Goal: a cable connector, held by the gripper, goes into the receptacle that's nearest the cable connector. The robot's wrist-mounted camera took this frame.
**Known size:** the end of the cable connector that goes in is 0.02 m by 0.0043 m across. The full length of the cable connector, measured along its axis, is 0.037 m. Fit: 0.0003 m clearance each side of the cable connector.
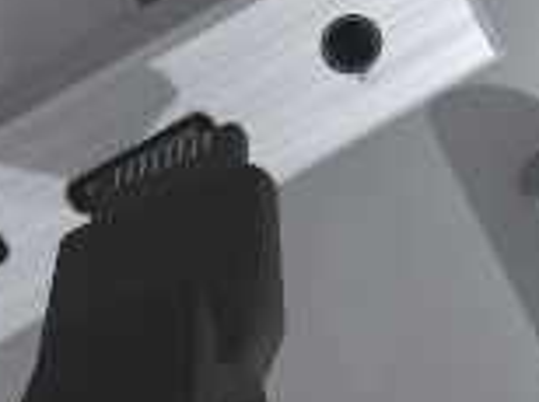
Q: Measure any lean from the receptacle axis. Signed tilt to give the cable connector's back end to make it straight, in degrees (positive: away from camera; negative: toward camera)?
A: -15°
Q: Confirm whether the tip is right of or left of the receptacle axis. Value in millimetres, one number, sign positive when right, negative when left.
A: 4
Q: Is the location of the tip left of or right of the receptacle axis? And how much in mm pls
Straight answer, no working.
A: right, 4 mm
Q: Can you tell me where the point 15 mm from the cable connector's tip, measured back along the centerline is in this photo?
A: [164, 246]
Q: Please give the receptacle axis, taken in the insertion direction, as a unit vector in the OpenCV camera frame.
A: [-0.11, -0.21, 0.97]
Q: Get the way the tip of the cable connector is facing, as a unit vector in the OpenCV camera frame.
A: [0.00, -0.46, 0.89]
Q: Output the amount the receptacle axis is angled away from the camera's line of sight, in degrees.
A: 23°
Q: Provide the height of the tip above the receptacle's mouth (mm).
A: 4 mm
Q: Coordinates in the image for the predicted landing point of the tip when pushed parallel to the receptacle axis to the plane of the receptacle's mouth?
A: [169, 147]
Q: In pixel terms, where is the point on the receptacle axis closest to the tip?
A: [143, 176]
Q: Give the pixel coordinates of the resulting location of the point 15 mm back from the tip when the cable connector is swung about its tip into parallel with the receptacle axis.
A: [180, 214]
